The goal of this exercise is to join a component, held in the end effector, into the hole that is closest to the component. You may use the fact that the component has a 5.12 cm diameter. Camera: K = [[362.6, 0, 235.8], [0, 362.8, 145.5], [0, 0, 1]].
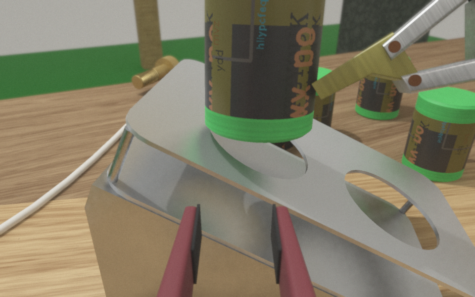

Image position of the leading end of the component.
[258, 126]
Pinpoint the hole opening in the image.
[259, 140]
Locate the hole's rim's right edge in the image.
[307, 168]
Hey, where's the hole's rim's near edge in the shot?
[246, 165]
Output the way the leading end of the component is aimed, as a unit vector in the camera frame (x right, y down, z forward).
[-0.03, 0.94, 0.34]
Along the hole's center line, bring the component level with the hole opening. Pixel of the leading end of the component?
[246, 146]
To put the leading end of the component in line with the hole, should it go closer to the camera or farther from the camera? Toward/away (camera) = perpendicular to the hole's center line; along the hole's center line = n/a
Farther
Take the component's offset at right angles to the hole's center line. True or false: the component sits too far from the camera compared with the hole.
False
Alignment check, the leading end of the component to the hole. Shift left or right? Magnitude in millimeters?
Right, 4.3 mm
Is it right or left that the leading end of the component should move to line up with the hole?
Right
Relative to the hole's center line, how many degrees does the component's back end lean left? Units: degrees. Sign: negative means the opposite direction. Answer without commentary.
26
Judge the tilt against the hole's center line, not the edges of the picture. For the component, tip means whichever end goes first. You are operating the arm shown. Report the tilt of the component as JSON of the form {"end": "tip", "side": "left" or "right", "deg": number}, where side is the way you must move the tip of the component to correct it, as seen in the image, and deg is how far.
{"end": "tip", "side": "left", "deg": 26}
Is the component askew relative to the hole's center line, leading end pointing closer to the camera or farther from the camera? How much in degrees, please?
Closer, 5°
